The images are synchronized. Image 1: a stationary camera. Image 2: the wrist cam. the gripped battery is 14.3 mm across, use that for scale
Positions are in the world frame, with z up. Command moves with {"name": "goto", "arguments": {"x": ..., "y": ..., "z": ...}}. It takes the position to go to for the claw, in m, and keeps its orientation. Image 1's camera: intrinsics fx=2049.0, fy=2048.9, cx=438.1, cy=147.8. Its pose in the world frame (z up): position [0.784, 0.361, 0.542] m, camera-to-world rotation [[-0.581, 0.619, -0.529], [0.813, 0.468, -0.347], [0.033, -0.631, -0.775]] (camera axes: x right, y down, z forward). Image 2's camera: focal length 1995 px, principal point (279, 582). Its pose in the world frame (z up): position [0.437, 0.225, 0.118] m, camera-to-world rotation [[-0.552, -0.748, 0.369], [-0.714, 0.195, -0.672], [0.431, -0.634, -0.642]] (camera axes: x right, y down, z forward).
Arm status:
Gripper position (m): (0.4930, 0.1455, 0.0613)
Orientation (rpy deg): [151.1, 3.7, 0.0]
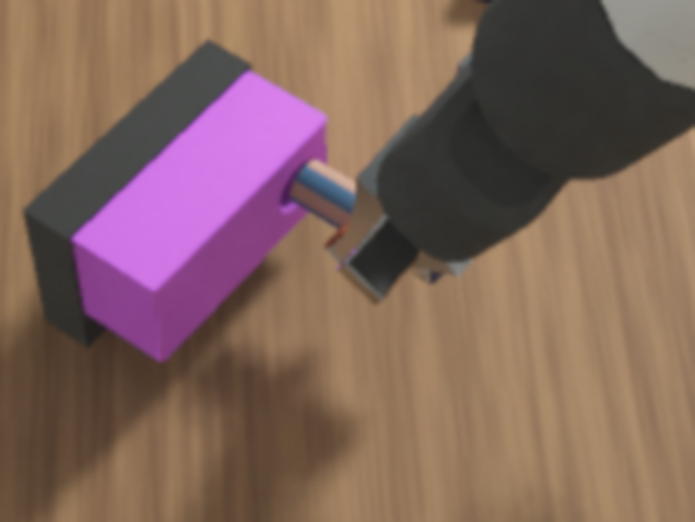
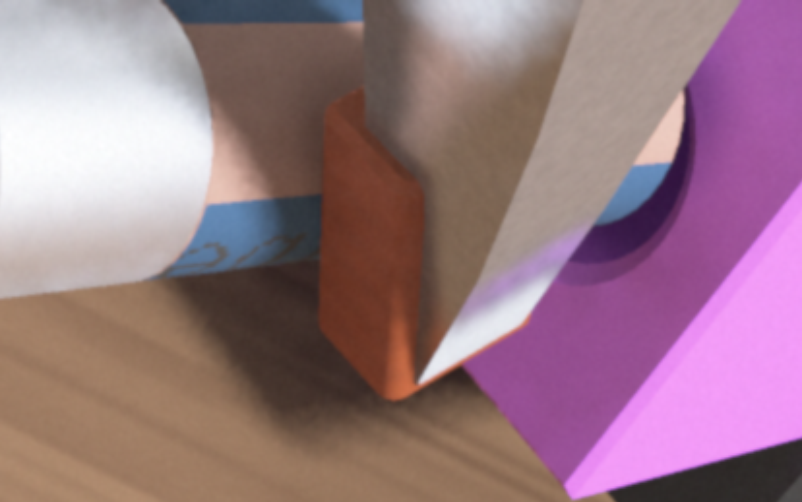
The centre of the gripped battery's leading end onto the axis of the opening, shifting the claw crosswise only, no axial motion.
{"name": "goto", "arguments": {"x": 0.4936, "y": 0.1455, "z": 0.0579}}
